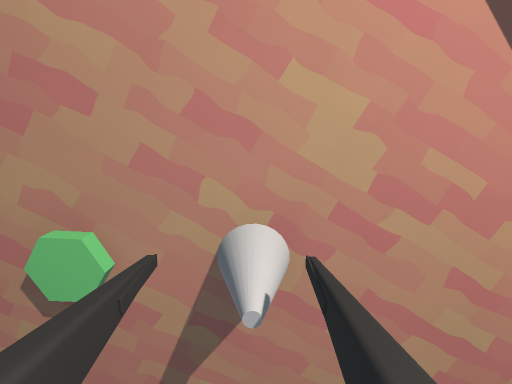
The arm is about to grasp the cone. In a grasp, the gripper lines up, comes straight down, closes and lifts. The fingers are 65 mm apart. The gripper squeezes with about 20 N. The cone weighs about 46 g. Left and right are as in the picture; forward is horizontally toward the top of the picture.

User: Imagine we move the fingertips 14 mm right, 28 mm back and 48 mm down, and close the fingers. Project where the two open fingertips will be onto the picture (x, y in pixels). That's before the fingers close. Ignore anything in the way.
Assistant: (210, 262) and (310, 263)

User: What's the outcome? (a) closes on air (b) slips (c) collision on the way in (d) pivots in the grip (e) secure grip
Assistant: e
